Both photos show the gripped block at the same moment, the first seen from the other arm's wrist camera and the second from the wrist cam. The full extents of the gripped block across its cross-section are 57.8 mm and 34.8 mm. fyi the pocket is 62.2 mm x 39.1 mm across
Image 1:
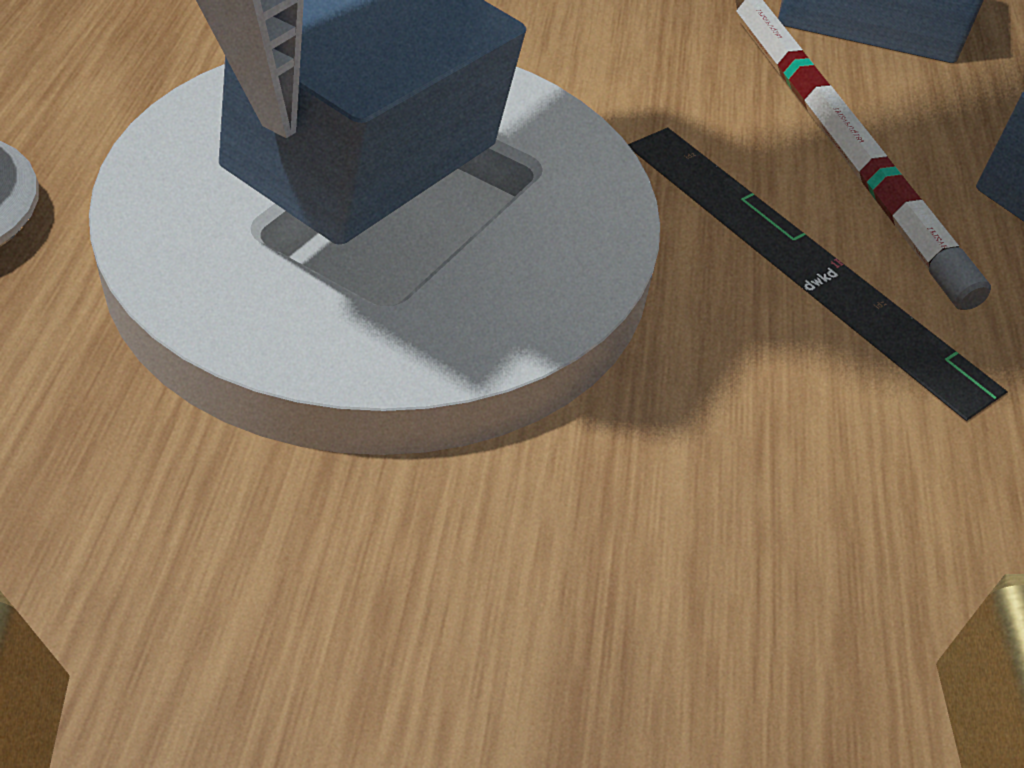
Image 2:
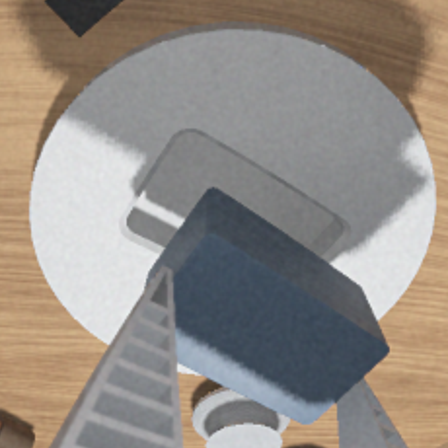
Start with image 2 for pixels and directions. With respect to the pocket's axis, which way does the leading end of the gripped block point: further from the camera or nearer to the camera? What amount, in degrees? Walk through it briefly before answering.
Leading end at (258, 281)
30 mm back along its center line: (266, 342)
If it were straight, that would be at (268, 355)
The difference has a component of 12.0 px nearer to the camera
At about 2.71 px/mm, that's 12.0 / 2.71 = 4.4 mm
Its rear end leans asin(4.4 / 30) = 8° that way, so its leading end points further from the camera
So: 8° further
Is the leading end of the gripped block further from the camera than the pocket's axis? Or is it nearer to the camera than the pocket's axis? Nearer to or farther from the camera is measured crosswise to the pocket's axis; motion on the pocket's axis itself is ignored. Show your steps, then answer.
Image 2: leading end at (258, 281), pocket at (237, 228)
Image 1: leading end at (364, 152), pocket at (402, 196)
Let g be the gap along the axis, d the offset away from image 2's camera, and s the offset to the right in image 2
s ≈ 4.4 mm
In image 2 it looks 16.5 mm out along the axis: 0.54 g + 0.84 d - 0.02 s = 16.5
In image 1 it looks 9.4 mm out along the axis: 0.77 g - 0.05 d - 0.64 s = 9.4
Solving: g = 16.5 mm, d = 9.2 mm
So: Further
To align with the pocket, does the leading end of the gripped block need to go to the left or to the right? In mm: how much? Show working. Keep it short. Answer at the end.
Leading end at (258, 281), pocket at (237, 228)
Gap along the axis ≈ 16.4 mm
Pushed straight in, it lands at (253, 250)
Its miss has a component of 13.7 px to the right
Scale that way ≈ 3.15 px/mm
Offset = 13.7 / 3.15 = 4.3 mm
So: 4.3 mm left
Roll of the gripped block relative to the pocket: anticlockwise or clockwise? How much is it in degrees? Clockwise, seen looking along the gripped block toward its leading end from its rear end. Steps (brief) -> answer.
Across its leading end, its midline runs from (177, 232) to (327, 325)
Matched to the pocket, that would run from (176, 235) to (329, 323)
So it's rolled about 2° clockwise
So: 2° clockwise
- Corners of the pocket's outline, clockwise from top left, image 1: (251, 229), (414, 105), (541, 166), (389, 305)
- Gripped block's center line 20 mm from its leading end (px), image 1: (377, 76)
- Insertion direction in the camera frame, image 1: [-0.09, 0.66, 0.75]
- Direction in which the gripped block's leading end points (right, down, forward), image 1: [-0.23, 0.66, 0.71]
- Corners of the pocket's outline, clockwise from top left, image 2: (185, 129), (350, 230), (277, 306), (120, 230)
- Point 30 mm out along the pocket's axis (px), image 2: (243, 288)
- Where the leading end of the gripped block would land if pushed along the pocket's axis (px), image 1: (364, 209)
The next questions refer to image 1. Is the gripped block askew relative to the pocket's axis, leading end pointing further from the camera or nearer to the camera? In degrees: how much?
1° nearer
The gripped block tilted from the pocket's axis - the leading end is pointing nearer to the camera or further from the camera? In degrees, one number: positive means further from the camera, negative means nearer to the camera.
-1
